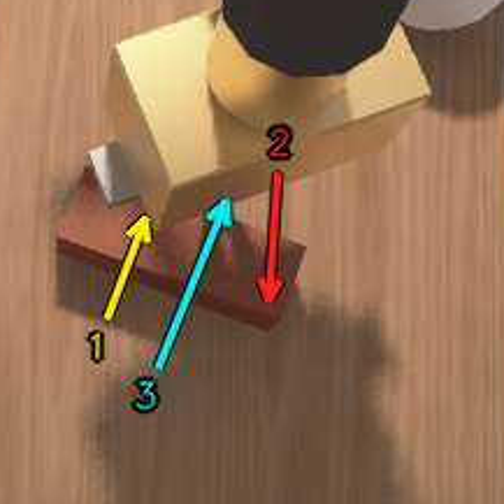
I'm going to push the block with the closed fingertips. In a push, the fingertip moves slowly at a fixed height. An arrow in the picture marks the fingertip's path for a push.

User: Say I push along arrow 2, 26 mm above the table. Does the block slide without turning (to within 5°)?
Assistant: No.

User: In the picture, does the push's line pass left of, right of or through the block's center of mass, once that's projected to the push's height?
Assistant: Right of it

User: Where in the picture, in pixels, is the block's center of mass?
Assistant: (177, 249)

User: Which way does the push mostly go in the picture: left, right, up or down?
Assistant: down
